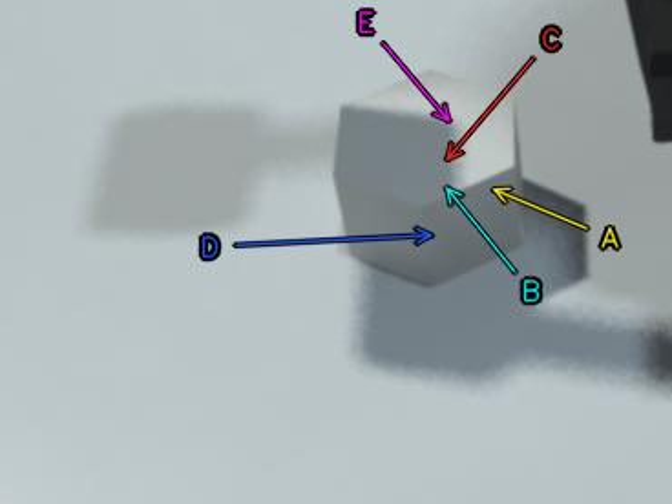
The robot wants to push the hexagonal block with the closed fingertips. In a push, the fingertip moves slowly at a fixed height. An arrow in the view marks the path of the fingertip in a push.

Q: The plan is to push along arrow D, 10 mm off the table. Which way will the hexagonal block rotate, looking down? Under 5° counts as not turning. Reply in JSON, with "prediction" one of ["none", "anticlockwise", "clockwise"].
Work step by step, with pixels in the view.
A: The push goes from (235, 245) to (430, 235).
In the view, it goes mostly right.
The center of mass is at (432, 176). Projected to the push's height, it's at (433, 183).
The push's line passes below the center of mass.
Pushing right, below the center of mass, turns it counterclockwise.
Answer: {"prediction": "anticlockwise"}
